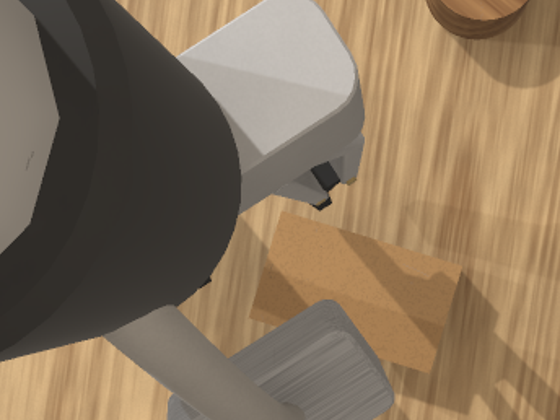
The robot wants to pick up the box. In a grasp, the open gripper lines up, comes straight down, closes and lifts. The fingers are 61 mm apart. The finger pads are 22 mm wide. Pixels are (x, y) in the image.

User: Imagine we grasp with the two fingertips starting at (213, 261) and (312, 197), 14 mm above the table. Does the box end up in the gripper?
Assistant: No
